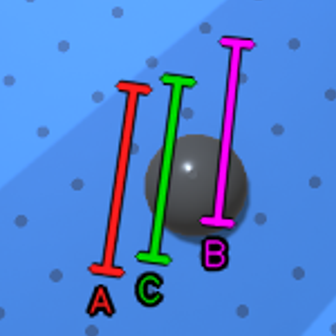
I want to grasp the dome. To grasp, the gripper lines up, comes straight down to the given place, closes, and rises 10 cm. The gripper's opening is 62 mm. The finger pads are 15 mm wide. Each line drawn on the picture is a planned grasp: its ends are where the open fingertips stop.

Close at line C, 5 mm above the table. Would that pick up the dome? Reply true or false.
true
